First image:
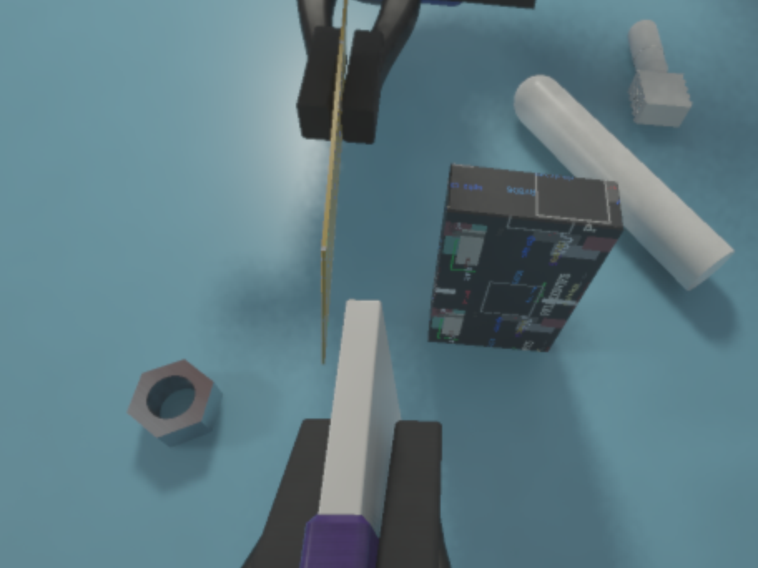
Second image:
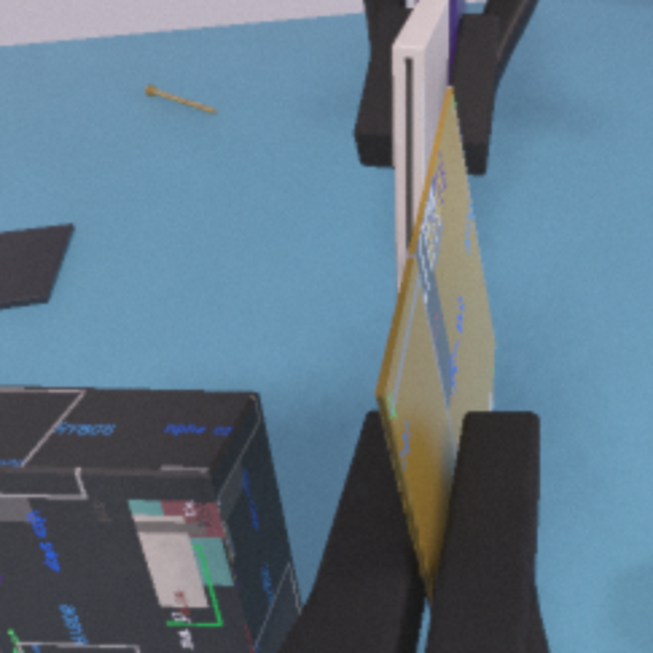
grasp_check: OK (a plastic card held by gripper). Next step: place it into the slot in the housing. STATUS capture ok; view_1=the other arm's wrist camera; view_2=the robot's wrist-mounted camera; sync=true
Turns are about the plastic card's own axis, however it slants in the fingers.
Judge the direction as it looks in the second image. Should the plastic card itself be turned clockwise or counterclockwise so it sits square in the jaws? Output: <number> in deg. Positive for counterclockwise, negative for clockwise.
-6

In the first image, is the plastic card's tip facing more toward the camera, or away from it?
Toward
